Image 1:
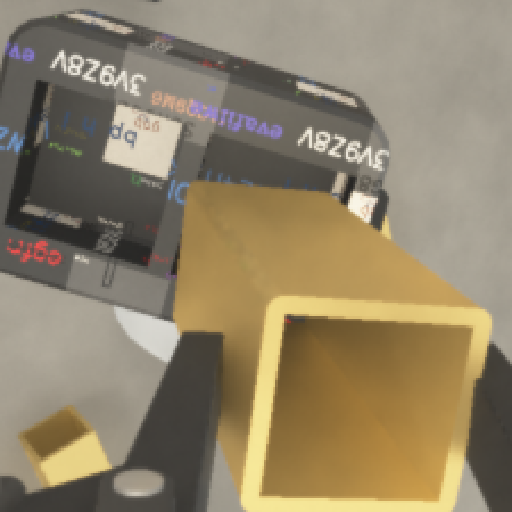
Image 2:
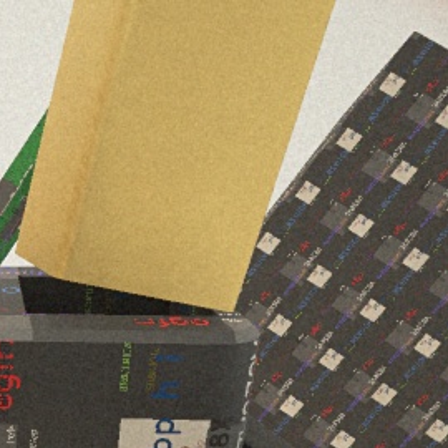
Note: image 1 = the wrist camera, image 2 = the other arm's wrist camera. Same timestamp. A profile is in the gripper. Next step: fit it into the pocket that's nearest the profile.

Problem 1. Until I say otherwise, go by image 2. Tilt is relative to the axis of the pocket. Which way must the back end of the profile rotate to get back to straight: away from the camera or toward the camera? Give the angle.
Toward the camera, 6°
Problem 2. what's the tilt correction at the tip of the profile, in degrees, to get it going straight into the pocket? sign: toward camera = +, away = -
-6°
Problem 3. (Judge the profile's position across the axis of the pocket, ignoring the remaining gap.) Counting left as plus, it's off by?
-1.1 mm
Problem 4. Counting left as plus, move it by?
1.1 mm
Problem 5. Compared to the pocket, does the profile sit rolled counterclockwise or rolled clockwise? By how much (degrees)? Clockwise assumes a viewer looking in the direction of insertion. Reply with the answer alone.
10° counterclockwise
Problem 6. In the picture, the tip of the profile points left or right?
left
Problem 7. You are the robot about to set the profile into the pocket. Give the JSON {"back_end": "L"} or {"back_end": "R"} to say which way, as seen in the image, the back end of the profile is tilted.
{"back_end": "R"}
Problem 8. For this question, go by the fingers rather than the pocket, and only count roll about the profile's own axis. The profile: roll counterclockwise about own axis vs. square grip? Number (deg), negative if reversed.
-5
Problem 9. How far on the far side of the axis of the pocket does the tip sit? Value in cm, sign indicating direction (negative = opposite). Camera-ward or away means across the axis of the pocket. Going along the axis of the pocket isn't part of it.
-0.60
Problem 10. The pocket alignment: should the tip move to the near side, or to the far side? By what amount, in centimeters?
0.60 cm to the far side
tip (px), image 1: (253, 259)
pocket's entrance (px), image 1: (262, 227)
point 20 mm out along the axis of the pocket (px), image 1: (260, 253)
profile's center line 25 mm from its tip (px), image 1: (279, 295)
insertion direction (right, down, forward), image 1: [0.02, -0.33, 0.94]
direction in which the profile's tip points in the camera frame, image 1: [-0.19, -0.31, 0.93]
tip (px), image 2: (114, 280)
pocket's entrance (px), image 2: (107, 293)
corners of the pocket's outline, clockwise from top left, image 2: (17, 275), (173, 277), (219, 316), (26, 313)
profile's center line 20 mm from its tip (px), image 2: (148, 159)
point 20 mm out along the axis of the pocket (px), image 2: (116, 177)
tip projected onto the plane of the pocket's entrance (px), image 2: (112, 301)
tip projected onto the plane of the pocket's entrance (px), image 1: (253, 254)
